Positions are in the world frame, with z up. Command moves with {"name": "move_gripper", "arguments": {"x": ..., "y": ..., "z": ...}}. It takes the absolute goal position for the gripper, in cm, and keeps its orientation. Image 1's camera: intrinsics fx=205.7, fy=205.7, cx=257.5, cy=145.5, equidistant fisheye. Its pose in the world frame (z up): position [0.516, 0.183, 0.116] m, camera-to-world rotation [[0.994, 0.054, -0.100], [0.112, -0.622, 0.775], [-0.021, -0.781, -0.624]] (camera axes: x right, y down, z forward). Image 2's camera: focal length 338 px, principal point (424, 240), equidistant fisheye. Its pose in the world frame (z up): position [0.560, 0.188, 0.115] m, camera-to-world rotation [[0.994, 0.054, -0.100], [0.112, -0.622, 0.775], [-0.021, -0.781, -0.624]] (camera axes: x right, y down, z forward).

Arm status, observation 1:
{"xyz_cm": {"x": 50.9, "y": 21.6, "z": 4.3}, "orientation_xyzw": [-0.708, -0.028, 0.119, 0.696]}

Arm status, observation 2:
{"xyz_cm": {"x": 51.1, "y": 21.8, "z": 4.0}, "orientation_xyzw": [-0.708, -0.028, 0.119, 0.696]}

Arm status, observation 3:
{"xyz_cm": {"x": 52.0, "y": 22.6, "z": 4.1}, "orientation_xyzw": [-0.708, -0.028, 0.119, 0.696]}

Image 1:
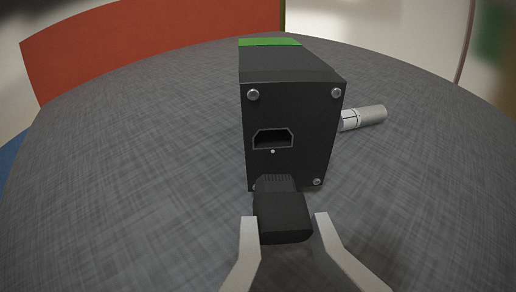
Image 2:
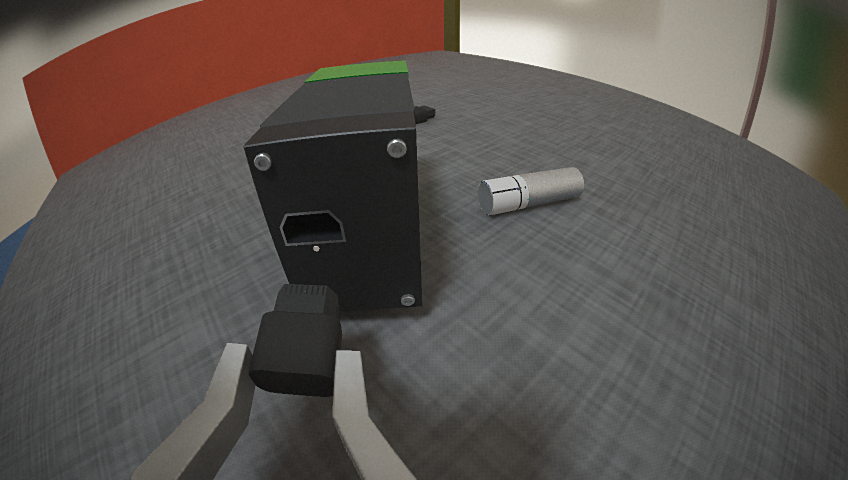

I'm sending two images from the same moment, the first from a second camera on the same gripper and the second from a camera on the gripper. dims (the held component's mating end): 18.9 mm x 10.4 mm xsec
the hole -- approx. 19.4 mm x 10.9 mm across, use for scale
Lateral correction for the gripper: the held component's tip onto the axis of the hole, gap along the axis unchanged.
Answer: {"name": "move_gripper", "arguments": {"x": 52.1, "y": 22.6, "z": 5.4}}
